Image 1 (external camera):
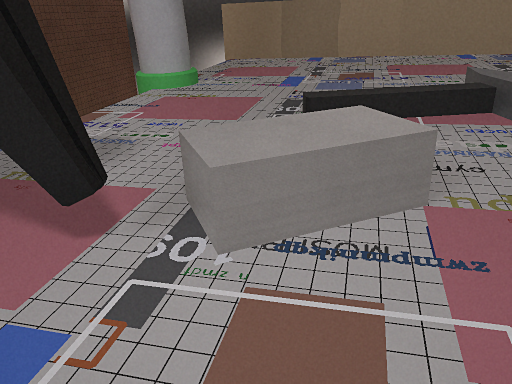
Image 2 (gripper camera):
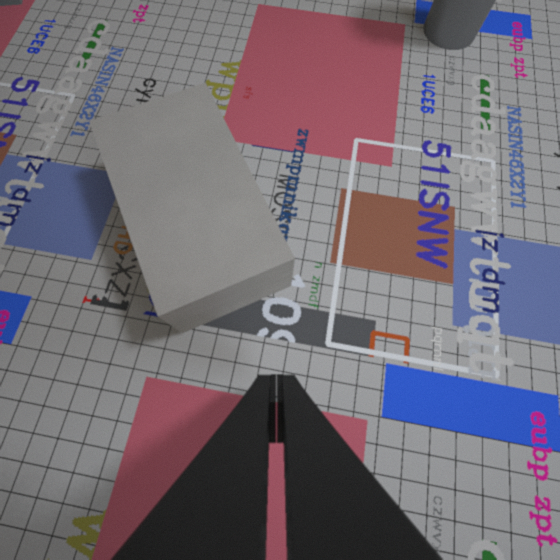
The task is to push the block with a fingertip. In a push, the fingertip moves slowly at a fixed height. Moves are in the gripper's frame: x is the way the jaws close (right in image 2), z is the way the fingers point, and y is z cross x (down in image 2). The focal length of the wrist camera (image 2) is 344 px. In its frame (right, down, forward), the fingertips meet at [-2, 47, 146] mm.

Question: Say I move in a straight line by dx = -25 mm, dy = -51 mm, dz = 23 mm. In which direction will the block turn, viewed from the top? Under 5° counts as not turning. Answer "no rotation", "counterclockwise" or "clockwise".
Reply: no rotation

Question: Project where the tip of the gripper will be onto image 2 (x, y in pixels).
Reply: [222, 269]

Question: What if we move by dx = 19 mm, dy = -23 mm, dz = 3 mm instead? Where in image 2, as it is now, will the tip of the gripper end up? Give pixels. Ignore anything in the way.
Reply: [320, 336]

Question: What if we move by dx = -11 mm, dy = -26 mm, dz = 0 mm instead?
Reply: [250, 330]
